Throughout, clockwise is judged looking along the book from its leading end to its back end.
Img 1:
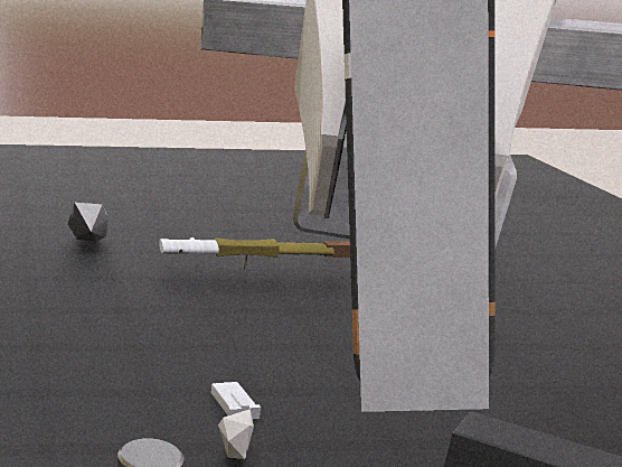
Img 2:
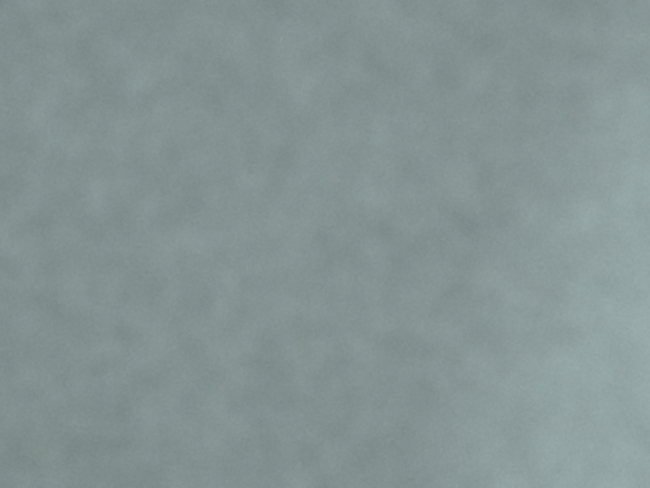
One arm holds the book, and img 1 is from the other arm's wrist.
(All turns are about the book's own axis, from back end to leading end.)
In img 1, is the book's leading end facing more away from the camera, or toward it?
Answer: toward

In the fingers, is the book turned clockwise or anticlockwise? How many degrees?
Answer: 12 degrees anticlockwise
